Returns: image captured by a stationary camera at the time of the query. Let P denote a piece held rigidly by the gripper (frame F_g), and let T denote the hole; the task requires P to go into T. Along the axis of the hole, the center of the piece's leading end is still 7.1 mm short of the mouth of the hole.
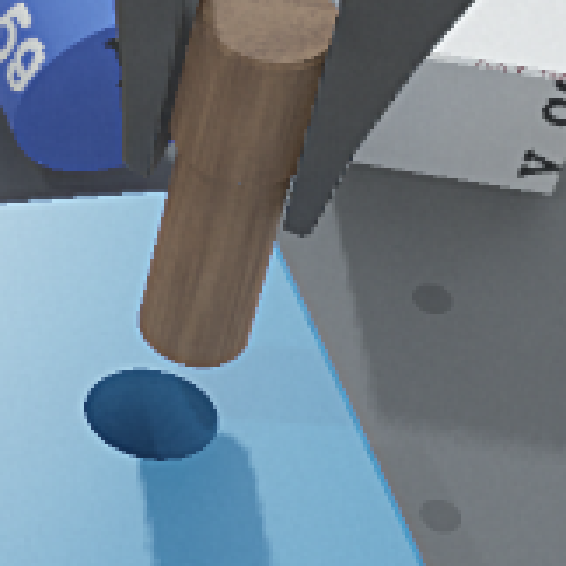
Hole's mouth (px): x=151, y=414
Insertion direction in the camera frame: [-0.01, 0.77, 0.64]

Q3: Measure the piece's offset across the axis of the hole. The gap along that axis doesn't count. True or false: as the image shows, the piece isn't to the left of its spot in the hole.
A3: True

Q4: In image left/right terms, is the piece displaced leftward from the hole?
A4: No
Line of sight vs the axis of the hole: 48°
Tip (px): x=193, y=326

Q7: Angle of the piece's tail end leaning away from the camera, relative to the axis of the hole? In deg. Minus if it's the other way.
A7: -5

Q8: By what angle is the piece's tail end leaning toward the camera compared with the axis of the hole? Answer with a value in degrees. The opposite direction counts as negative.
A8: +5
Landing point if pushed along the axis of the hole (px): x=183, y=382

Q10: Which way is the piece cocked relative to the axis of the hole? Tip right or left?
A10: Left
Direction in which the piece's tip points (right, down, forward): [-0.03, 0.70, 0.71]
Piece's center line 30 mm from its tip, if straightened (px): x=240, y=75

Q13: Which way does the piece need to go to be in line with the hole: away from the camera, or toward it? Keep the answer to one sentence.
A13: It needs to go toward the camera.
